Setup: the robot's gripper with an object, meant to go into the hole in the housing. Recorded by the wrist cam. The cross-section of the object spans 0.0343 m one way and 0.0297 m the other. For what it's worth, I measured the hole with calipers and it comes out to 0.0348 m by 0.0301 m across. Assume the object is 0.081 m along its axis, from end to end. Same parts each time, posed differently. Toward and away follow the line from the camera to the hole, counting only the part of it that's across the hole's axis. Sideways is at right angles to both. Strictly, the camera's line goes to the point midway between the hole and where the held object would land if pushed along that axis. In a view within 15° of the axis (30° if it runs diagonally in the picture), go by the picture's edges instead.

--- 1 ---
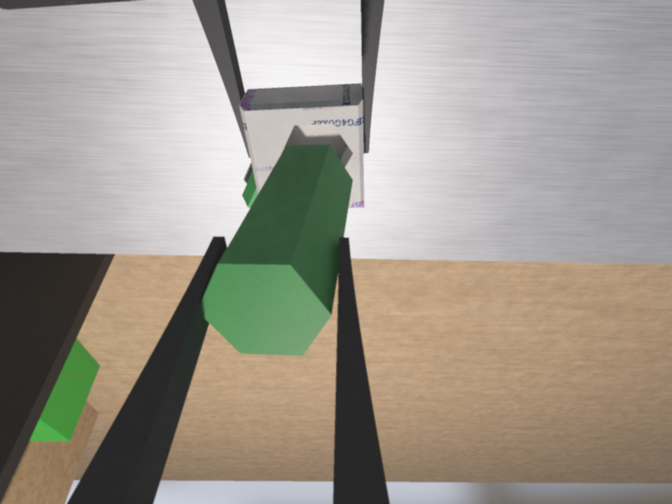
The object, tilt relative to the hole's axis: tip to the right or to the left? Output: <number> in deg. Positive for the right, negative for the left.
5

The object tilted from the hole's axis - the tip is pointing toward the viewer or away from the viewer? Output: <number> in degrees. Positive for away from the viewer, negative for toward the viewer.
6

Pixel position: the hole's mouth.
(316, 155)

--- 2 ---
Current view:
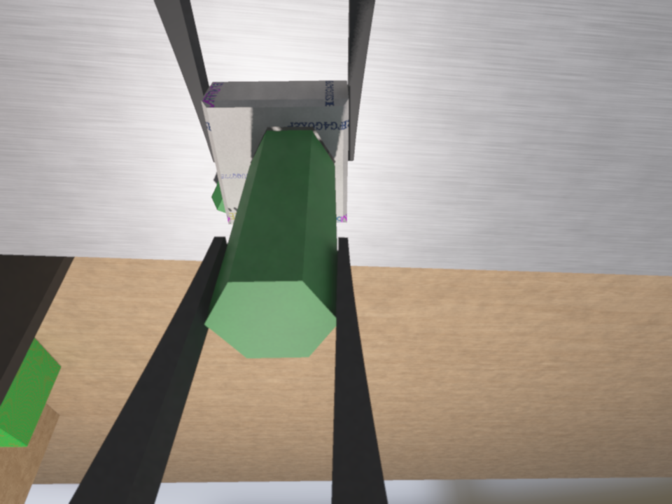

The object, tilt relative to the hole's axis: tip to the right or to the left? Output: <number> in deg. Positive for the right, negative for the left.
0

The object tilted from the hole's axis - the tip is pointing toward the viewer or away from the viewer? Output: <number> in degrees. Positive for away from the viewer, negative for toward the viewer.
0

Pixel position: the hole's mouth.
(293, 162)

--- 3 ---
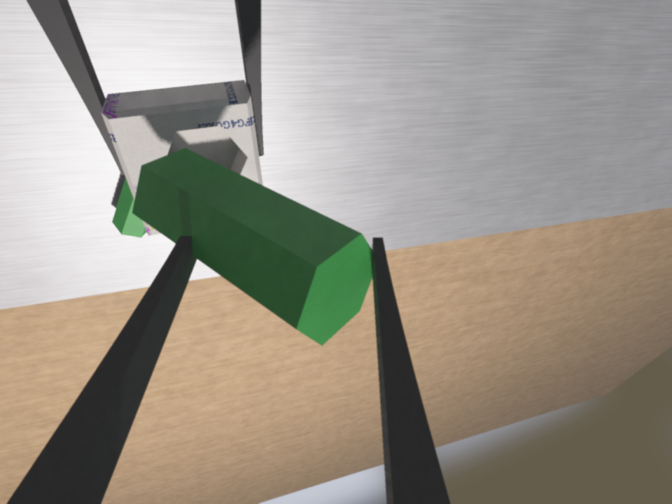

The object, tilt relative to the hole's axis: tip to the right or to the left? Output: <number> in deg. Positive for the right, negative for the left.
-32

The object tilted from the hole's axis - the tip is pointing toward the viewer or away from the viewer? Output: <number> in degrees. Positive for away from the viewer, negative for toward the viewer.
7

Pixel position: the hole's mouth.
(206, 163)

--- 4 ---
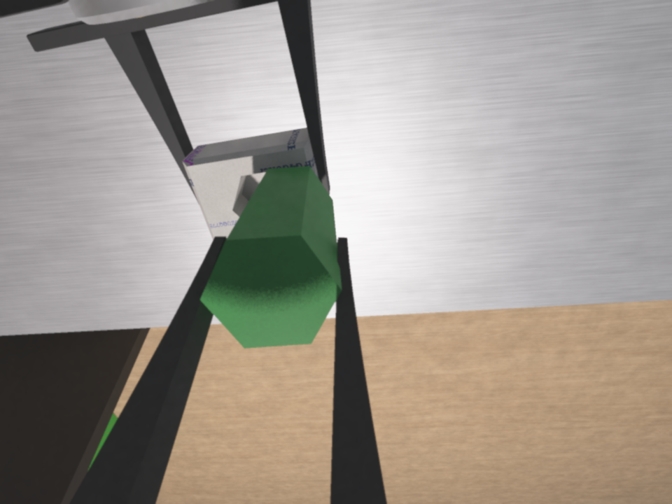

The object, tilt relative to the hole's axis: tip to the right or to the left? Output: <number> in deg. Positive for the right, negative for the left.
-1

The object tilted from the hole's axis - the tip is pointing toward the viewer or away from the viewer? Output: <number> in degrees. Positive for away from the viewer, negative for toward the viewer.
11

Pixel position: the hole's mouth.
(269, 205)

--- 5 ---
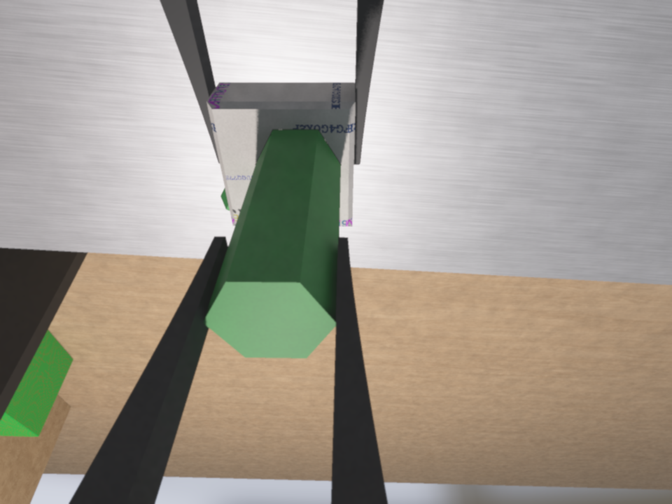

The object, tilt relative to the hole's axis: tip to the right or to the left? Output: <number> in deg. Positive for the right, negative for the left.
0

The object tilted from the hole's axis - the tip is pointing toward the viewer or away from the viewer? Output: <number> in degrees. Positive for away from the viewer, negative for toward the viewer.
0

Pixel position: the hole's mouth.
(298, 164)

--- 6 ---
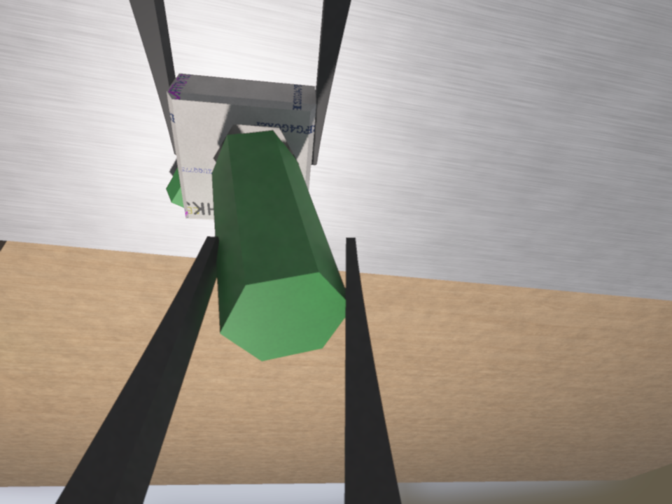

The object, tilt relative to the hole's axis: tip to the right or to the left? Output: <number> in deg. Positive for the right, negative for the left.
-10

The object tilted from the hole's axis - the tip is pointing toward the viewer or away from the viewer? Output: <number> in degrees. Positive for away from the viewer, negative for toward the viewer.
3

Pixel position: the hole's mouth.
(256, 161)

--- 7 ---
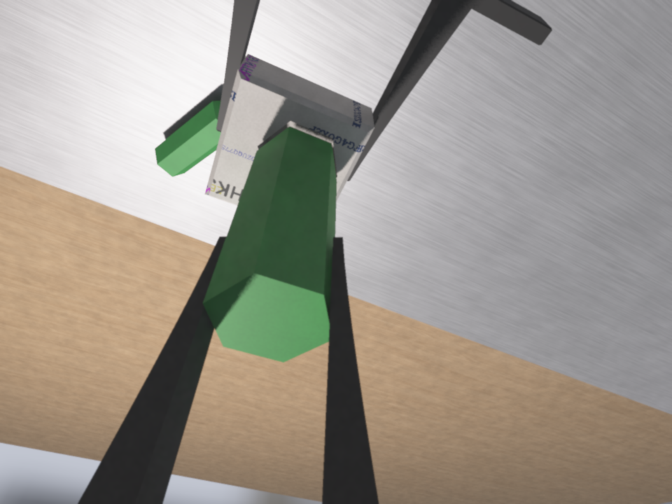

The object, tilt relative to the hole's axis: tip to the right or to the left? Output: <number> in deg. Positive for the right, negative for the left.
0

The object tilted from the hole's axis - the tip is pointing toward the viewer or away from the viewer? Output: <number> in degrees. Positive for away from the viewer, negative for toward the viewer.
0

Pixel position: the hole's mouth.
(298, 161)
